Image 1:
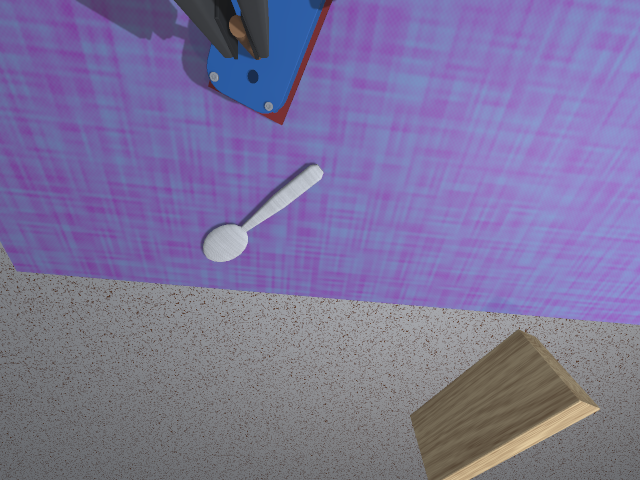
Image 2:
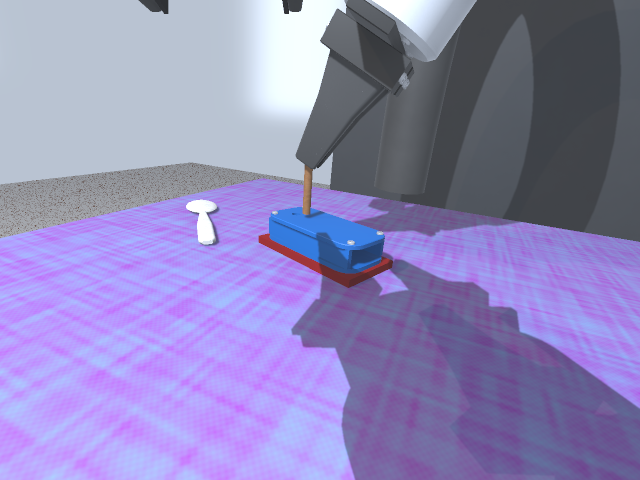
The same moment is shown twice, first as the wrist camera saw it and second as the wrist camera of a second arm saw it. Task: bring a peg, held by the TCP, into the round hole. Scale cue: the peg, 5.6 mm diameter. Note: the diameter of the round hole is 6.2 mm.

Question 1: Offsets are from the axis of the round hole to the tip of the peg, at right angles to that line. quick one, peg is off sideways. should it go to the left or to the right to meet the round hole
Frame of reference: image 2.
to the left
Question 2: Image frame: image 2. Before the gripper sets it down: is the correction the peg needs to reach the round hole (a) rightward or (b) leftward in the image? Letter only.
b
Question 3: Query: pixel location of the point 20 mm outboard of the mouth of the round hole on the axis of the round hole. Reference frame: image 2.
(297, 186)
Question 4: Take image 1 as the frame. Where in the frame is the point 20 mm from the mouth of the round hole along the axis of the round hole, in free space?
(241, 73)
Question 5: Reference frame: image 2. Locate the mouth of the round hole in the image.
(296, 214)
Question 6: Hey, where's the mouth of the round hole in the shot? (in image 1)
(252, 76)
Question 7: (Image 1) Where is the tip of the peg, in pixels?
(257, 53)
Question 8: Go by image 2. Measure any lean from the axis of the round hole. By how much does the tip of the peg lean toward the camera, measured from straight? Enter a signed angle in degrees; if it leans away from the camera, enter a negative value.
-5.4°
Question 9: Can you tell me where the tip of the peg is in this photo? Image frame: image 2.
(306, 213)
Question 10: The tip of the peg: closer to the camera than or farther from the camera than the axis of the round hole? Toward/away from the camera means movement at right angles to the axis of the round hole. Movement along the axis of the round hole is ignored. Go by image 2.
Closer
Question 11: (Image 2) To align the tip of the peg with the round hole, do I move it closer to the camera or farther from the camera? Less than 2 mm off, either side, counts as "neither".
Farther
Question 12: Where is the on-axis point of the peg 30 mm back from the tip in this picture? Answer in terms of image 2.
(308, 171)
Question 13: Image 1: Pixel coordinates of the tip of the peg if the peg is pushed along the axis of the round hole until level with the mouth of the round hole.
(258, 54)
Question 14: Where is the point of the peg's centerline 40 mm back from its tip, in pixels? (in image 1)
(243, 33)
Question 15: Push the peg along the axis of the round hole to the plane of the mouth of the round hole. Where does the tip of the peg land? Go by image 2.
(306, 217)
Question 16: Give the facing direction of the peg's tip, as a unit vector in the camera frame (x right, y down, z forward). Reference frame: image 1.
[-0.10, -0.46, 0.88]
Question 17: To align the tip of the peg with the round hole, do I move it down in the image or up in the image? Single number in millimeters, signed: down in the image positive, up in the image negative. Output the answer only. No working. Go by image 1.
9.4
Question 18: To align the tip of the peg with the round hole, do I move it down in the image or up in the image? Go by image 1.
Down
